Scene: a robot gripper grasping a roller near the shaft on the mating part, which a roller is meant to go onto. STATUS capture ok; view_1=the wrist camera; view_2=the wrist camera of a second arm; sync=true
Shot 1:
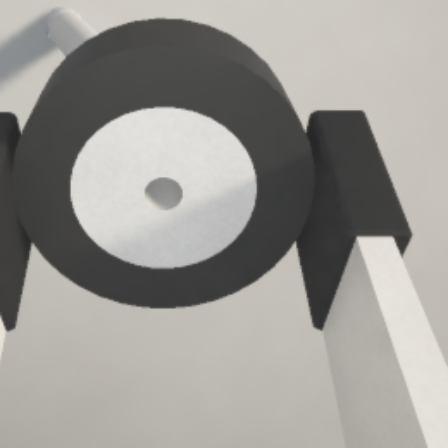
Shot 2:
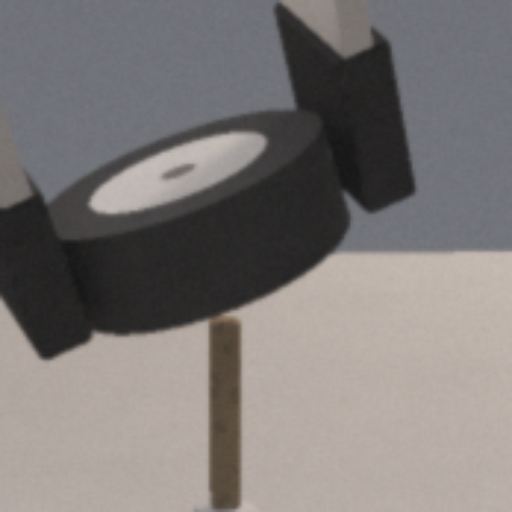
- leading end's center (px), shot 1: (163, 148)
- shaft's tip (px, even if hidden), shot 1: (159, 127)
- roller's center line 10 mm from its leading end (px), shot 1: (163, 178)
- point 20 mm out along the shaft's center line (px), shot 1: (208, 178)
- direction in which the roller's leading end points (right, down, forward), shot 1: [0.00, -0.50, 0.87]
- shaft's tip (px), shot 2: (225, 318)
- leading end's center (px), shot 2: (212, 269)
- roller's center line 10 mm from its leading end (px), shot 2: (188, 202)
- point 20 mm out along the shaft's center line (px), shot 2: (224, 173)
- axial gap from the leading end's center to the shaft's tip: 7 mm
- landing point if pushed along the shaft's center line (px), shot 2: (213, 319)
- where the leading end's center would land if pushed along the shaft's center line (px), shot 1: (148, 131)

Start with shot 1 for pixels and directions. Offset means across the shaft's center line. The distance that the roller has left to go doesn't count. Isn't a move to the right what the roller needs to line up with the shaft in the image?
Yes

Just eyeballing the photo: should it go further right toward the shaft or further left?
It should go further right.

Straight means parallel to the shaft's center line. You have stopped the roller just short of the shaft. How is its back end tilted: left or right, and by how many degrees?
Left, 20°

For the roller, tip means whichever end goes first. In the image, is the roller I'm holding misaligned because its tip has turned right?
Yes

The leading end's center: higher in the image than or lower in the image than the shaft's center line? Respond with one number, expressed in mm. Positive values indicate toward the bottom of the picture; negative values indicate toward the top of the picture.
1

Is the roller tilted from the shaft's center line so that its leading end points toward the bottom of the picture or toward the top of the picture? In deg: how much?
1° up
